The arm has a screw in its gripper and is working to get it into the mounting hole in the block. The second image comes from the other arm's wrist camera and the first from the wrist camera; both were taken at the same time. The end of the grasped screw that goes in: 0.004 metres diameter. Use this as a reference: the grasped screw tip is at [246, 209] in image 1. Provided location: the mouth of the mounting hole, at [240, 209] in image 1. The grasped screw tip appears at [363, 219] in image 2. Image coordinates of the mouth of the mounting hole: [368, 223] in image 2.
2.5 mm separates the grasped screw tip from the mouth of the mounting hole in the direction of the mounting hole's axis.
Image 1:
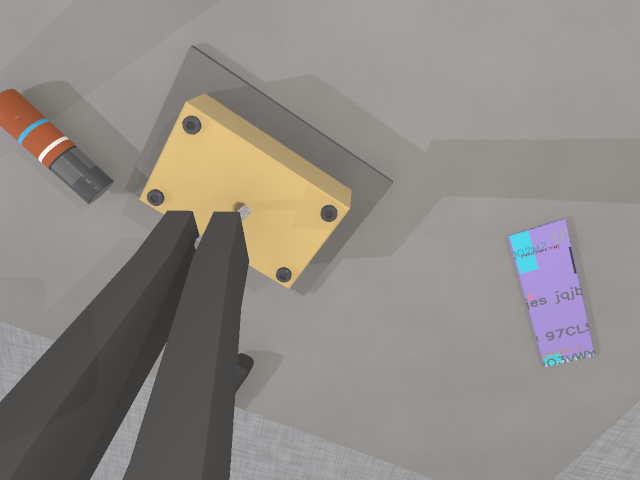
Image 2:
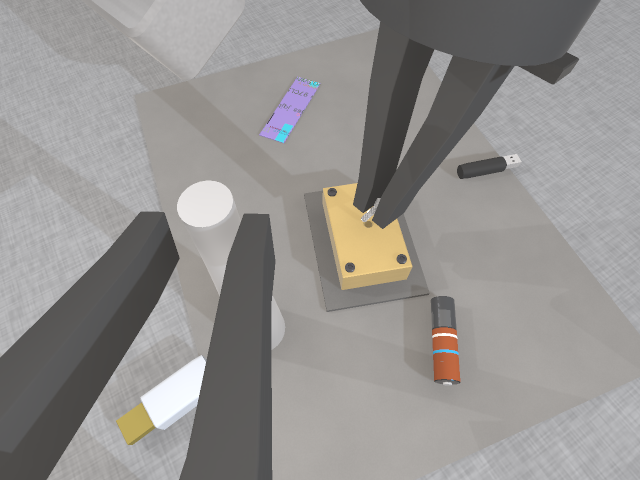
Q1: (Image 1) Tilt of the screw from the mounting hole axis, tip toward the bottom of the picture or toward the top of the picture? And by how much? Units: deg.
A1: Can't tell exactly from this view: somewhere between 30 deg up and 2 deg up. A closer look or another angle would help.
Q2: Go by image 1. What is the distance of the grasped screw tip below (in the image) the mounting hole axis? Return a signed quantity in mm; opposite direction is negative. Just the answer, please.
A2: -1.2
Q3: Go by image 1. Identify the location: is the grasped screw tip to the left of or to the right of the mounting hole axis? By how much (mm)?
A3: Right, 3.3 mm
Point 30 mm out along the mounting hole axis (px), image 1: [215, 246]
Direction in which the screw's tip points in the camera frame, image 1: [0.41, -0.51, 0.76]
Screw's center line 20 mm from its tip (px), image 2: [376, 207]
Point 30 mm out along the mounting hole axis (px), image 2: [373, 197]
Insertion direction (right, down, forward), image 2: [0.03, 0.48, 0.88]
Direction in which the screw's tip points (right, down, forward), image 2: [-0.27, 0.32, 0.91]
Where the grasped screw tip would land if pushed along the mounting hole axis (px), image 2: [363, 221]
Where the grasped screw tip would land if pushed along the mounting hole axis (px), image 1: [248, 207]
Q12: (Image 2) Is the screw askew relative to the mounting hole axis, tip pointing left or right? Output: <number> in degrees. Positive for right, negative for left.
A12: -19
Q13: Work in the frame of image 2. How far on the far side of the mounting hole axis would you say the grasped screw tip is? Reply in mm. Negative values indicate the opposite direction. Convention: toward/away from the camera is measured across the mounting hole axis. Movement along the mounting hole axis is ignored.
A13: +0.9
